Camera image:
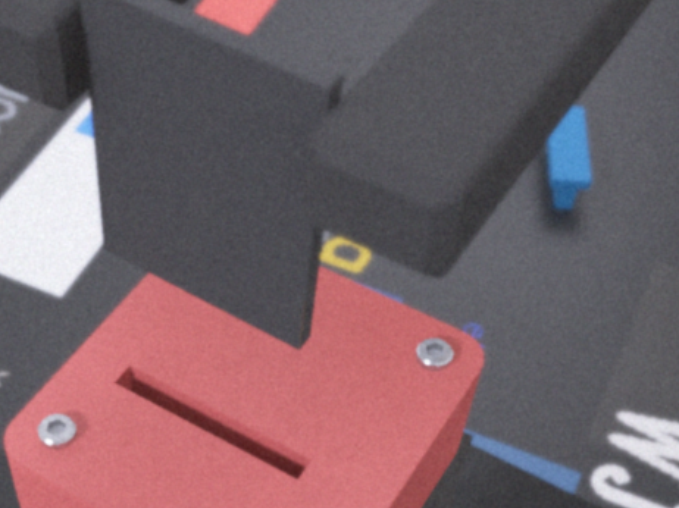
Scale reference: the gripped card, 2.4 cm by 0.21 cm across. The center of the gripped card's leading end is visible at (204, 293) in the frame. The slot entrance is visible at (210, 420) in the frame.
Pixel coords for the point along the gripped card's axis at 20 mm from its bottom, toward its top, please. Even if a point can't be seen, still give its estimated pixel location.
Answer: (205, 141)
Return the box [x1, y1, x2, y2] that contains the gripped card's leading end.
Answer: [103, 238, 310, 351]
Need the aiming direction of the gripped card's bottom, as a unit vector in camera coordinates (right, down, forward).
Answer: [-0.02, 0.57, 0.82]
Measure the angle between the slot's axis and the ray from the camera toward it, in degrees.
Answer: 36 deg
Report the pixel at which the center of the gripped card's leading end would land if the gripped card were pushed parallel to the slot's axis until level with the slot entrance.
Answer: (205, 409)
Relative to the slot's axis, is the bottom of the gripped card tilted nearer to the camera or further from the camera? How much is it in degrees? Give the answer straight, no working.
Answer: Further, 1 deg
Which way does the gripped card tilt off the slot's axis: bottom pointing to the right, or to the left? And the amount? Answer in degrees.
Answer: Left, 1 deg
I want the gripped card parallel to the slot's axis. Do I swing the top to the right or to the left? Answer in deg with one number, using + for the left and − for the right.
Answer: +1
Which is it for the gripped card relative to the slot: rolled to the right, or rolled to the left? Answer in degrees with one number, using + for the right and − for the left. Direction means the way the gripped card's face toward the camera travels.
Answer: -1
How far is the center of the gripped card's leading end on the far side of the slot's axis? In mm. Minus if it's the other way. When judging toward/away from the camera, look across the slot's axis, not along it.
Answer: +2
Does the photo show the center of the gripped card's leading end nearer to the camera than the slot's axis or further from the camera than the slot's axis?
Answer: Further
